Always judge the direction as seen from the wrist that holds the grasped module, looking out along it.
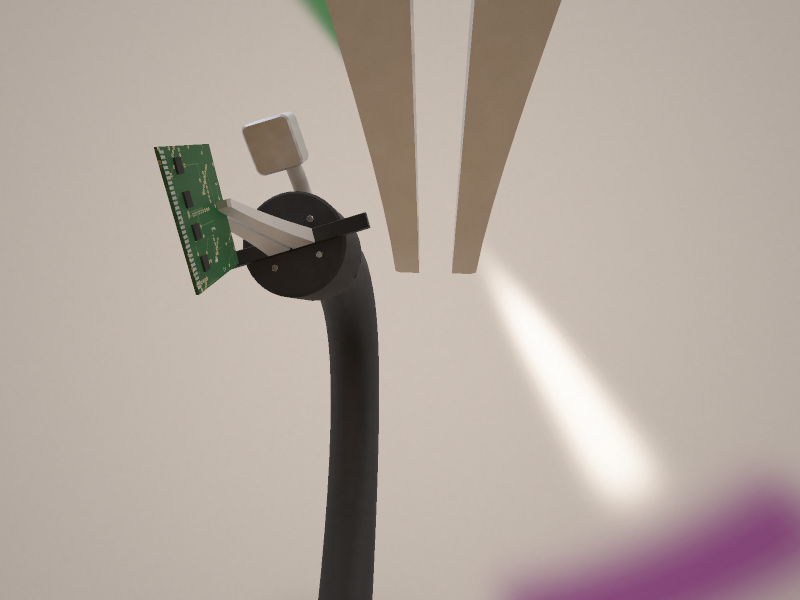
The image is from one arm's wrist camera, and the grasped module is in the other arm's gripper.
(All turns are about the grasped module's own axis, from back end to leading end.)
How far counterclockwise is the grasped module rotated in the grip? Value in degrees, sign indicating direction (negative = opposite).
+9
